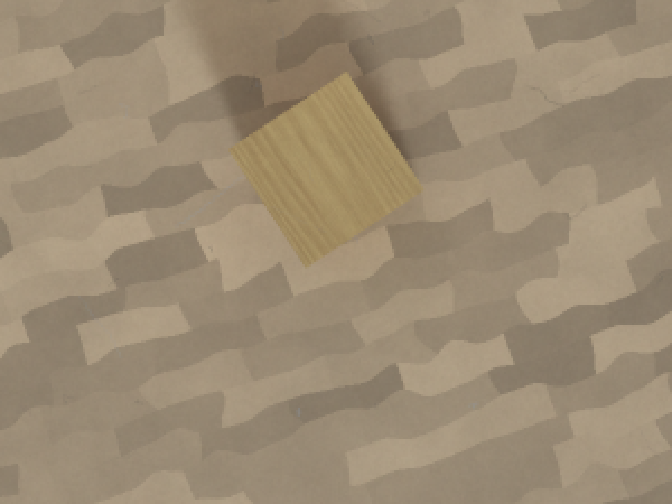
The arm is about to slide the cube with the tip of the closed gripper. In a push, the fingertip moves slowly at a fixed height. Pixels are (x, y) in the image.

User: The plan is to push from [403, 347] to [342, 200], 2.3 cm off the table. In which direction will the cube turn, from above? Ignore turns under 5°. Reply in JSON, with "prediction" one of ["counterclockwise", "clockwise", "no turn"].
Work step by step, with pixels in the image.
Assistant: In the image, it goes mostly up.
The center of mass is at [329, 168].
The push's line passes through the center of mass.
Pushing up, through the center of mass, slides it with almost no turn.
Answer: {"prediction": "no turn"}
